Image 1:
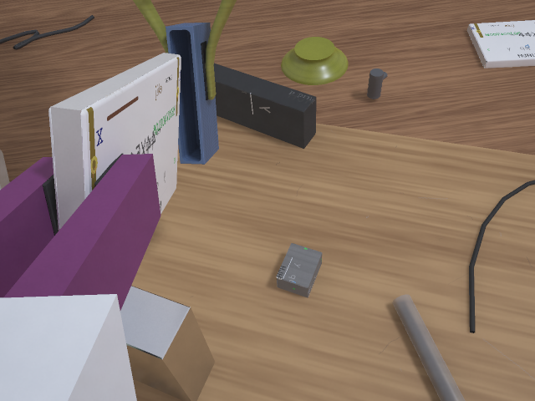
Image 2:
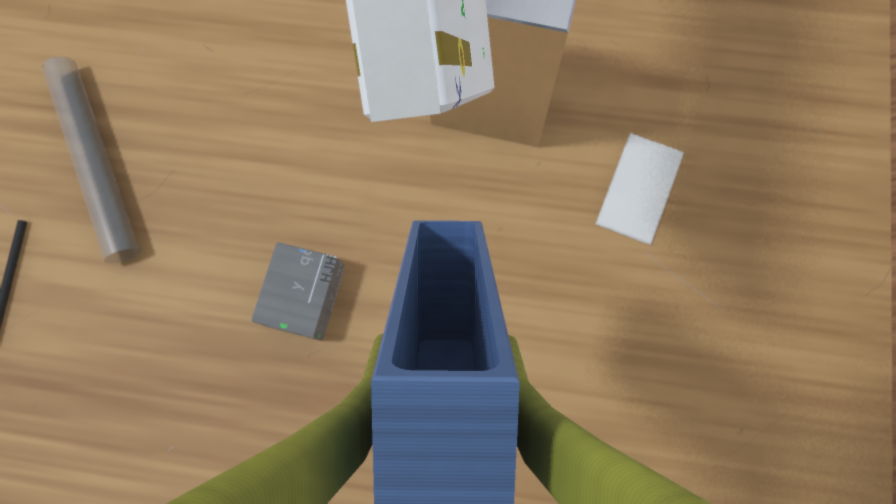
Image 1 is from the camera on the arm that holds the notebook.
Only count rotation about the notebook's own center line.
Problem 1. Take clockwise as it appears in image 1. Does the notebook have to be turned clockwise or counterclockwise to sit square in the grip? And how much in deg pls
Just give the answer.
8° counterclockwise
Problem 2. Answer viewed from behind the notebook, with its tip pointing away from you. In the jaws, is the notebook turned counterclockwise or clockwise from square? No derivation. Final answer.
Clockwise
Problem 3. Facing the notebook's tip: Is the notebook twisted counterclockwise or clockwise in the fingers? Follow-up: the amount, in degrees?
8° counterclockwise
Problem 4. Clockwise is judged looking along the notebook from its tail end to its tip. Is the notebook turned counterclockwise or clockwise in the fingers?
Clockwise
